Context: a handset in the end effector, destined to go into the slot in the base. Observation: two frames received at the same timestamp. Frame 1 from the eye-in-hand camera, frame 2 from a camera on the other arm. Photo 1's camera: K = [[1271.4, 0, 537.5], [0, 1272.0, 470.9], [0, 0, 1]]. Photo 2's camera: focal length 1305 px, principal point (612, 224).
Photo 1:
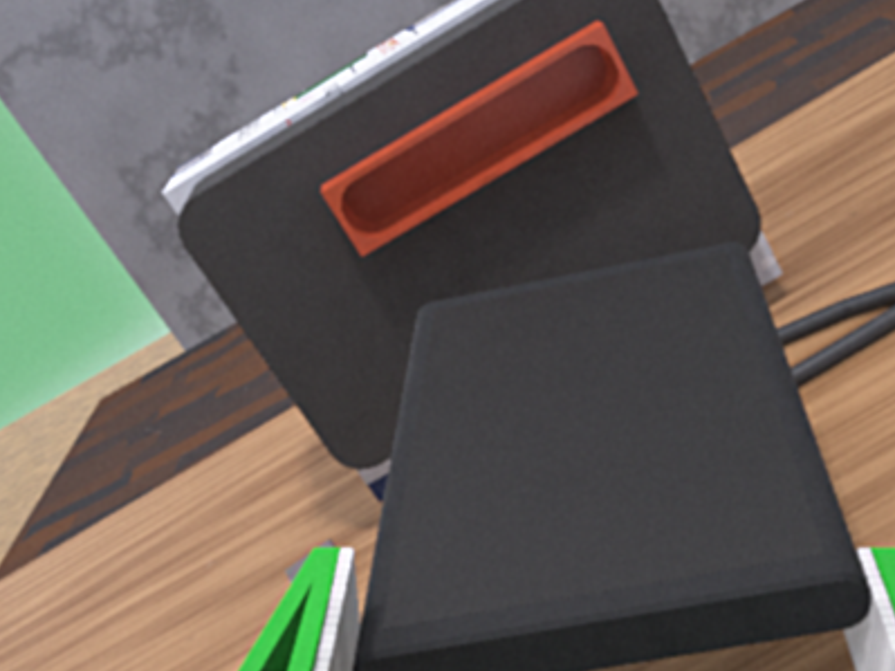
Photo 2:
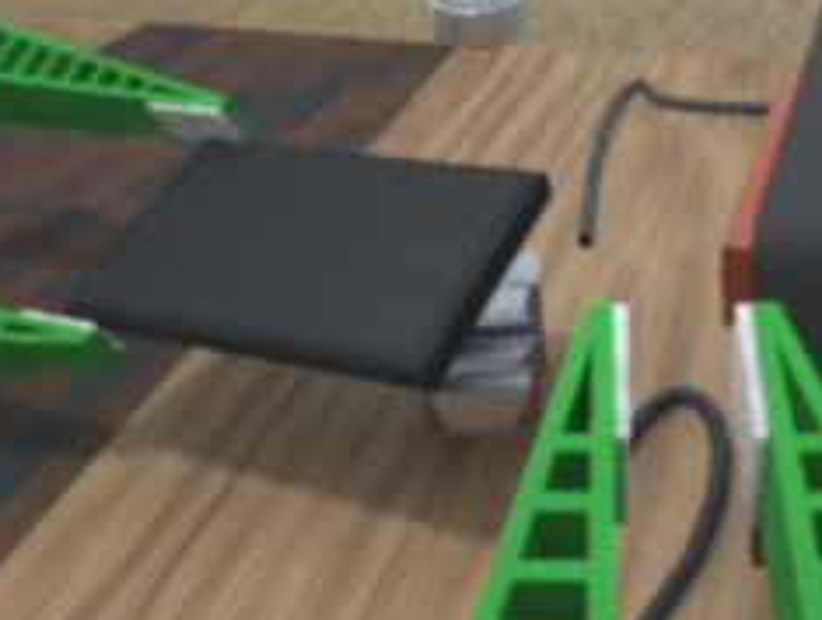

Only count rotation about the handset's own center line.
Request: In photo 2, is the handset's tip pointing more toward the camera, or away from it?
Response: toward
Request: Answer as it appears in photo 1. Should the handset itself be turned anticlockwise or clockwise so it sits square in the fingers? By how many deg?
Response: clockwise, 12°
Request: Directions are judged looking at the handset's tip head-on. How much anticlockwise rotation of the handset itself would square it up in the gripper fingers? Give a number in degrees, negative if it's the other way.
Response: 12
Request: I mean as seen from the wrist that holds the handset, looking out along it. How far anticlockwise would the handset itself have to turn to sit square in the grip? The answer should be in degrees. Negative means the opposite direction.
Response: -12
